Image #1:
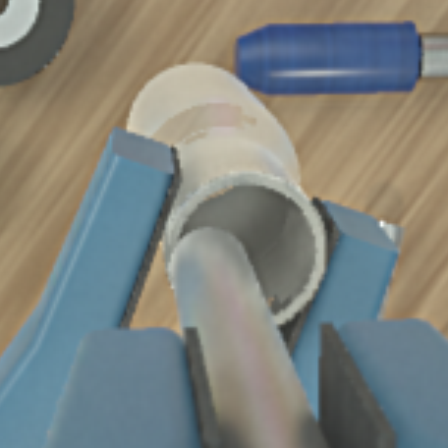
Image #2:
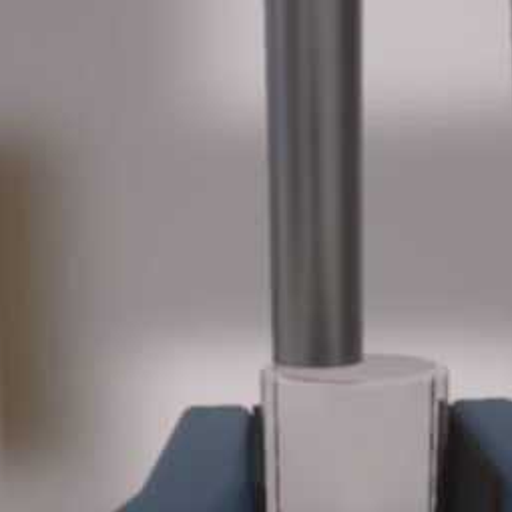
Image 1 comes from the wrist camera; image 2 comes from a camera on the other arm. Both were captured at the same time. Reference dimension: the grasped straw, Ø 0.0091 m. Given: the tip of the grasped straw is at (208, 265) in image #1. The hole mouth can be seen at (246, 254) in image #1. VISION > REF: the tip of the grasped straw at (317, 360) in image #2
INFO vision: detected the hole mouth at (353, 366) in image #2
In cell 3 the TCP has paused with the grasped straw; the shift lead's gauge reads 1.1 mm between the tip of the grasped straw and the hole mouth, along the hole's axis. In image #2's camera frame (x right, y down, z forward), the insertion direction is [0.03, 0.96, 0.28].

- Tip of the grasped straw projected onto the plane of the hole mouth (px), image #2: (317, 371)
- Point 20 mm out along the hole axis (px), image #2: (353, 160)
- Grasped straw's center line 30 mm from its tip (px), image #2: (313, 33)

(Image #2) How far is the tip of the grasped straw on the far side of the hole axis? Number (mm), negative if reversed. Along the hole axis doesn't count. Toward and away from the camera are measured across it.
-2.8

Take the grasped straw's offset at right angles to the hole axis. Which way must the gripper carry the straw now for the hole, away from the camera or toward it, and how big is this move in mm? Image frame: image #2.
Away from the camera, 2.8 mm.
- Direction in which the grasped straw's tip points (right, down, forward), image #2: [0.03, 0.96, 0.28]
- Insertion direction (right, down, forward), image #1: [-0.03, -0.31, 0.95]
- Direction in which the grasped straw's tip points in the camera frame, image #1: [-0.03, -0.31, 0.95]
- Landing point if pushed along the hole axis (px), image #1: (208, 263)
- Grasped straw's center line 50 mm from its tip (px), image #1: (245, 389)
